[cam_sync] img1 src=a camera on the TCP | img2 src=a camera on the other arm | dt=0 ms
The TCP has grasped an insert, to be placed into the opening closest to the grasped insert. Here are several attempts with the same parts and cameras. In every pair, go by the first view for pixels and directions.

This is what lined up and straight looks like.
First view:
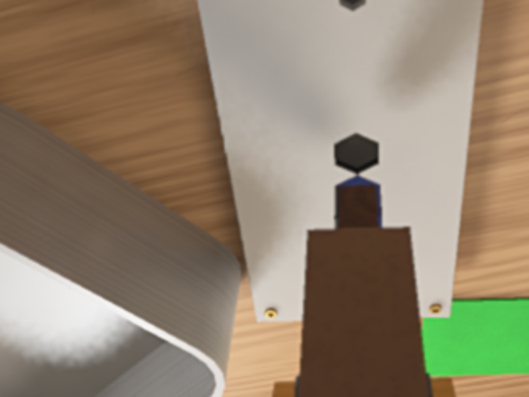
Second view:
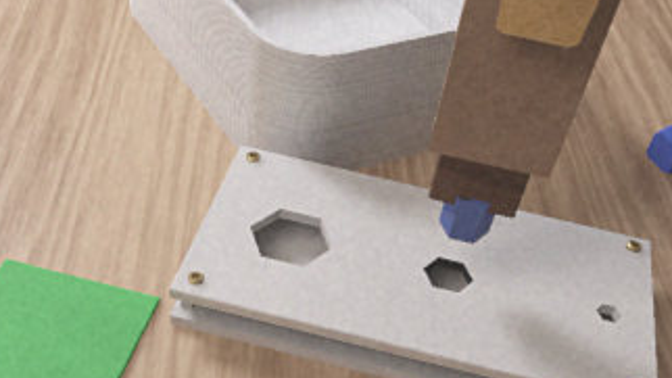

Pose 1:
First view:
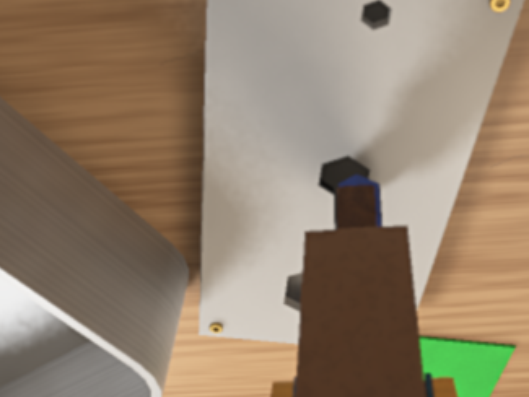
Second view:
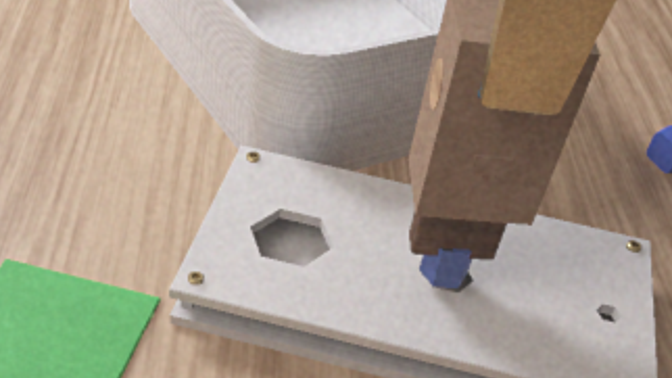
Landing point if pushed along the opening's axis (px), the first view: [357, 185]
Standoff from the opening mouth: 0.0036 m

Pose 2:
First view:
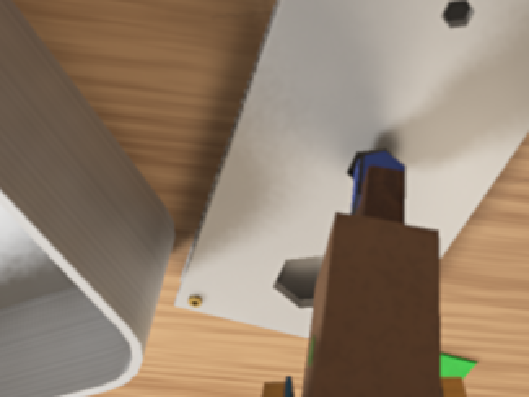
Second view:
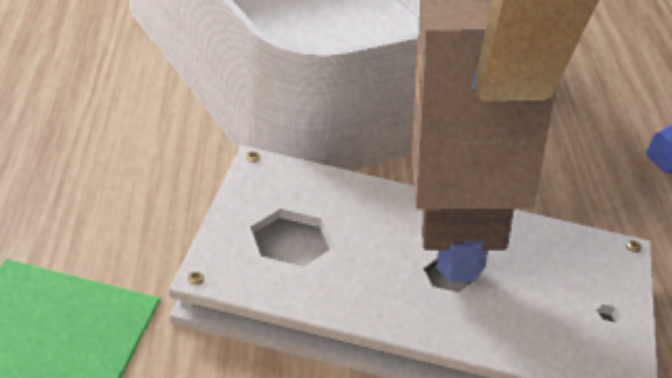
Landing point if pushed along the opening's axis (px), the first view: [379, 161]
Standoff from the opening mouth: 0.0033 m

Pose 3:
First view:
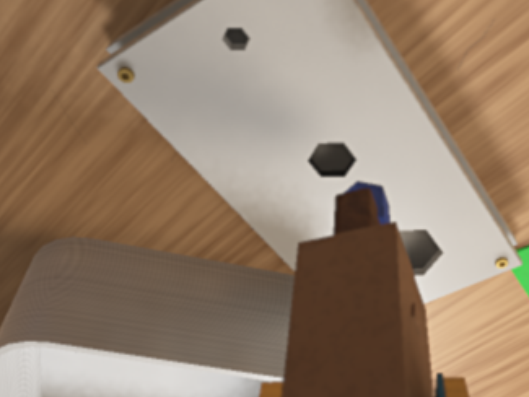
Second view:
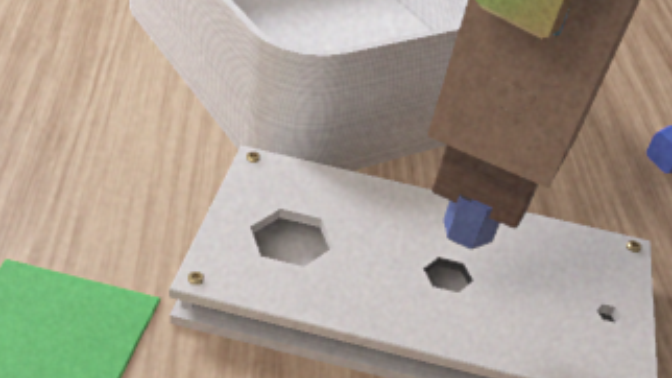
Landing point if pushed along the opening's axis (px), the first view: [362, 144]
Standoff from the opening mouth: 0.0248 m
